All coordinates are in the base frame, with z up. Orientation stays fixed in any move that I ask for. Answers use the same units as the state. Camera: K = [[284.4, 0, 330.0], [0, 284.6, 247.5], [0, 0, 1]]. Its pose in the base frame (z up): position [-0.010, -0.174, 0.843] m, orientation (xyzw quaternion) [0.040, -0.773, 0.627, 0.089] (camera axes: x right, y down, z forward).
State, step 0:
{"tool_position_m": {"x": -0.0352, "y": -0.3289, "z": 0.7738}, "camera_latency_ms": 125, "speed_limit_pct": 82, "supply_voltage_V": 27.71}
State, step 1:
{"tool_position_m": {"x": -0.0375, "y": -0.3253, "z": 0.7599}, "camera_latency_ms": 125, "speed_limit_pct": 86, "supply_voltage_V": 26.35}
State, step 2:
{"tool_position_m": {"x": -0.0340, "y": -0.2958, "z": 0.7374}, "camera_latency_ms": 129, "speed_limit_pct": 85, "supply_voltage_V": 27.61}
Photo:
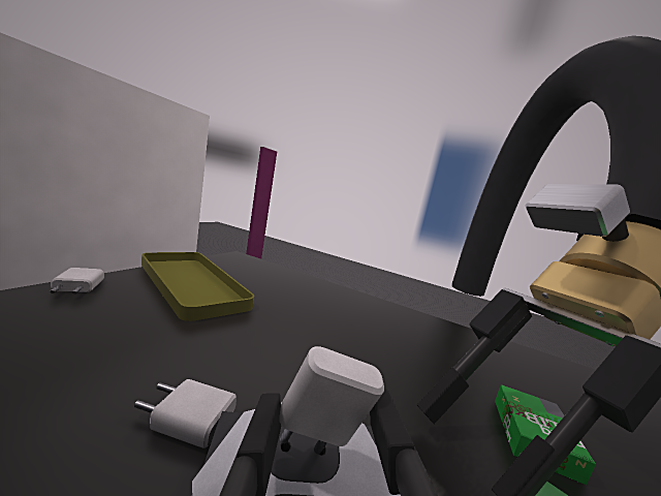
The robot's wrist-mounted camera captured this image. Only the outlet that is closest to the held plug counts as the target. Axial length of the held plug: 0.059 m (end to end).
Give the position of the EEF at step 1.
{"x": -0.0375, "y": -0.3253, "z": 0.7599}
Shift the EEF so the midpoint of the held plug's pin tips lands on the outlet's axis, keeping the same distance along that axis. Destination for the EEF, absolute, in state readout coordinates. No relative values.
{"x": -0.0360, "y": -0.2961, "z": 0.7374}
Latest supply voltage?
27.61 V
